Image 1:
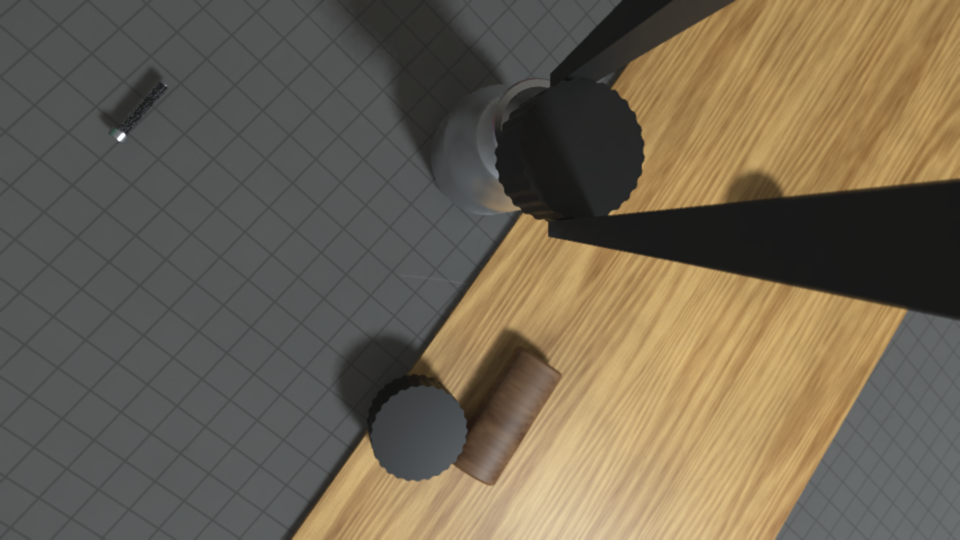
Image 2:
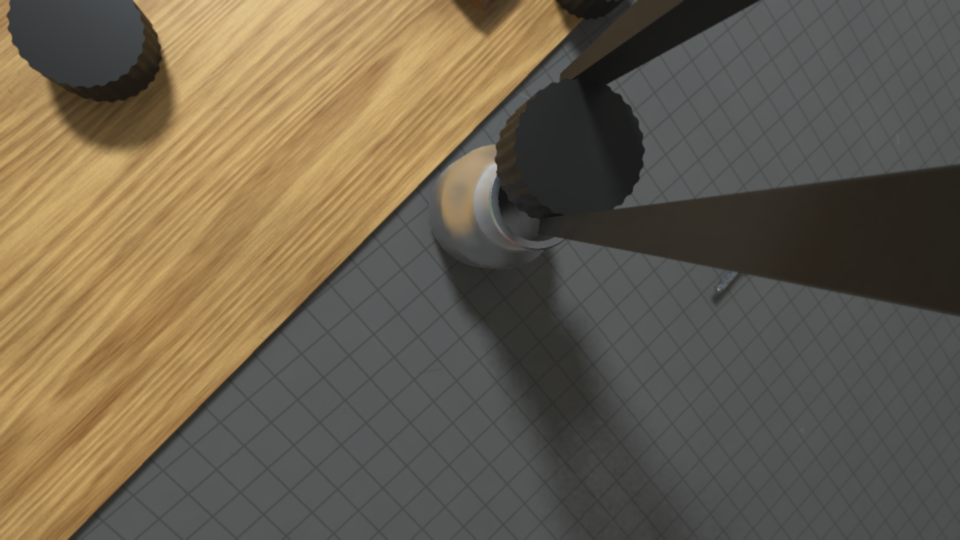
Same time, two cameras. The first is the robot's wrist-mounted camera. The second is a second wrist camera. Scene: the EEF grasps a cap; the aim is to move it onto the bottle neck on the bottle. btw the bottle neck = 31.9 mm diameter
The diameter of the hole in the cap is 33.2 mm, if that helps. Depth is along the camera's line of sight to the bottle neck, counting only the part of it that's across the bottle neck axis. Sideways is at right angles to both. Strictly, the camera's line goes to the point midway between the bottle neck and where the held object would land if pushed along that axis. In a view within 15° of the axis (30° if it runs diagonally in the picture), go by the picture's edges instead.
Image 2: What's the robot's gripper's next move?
Shift the cap 9.8 mm down in the image and 4.5 mm toward the camera. Then push it straight on.

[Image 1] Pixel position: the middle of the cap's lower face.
(553, 159)

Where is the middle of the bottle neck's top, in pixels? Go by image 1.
(541, 129)

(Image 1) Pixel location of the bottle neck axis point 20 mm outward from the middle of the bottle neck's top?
(568, 114)

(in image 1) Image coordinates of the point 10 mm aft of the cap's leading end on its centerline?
(569, 154)

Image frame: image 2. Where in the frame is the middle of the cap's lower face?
(555, 160)

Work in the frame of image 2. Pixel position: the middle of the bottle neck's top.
(537, 199)

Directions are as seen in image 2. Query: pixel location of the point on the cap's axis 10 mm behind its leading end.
(568, 154)

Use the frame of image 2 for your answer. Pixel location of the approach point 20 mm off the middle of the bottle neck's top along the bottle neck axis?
(565, 193)

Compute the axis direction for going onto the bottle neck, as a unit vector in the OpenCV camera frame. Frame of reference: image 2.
[-0.27, -0.05, 0.96]

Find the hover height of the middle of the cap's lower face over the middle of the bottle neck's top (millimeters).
9.7

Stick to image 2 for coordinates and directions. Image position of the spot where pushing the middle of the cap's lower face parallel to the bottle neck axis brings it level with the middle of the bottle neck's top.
(542, 165)

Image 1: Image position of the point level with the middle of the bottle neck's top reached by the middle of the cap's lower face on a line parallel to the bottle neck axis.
(541, 164)

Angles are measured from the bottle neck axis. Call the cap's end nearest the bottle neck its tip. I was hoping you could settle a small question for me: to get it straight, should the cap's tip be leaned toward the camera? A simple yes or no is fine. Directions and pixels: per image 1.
No

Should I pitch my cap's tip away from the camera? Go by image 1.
Yes.
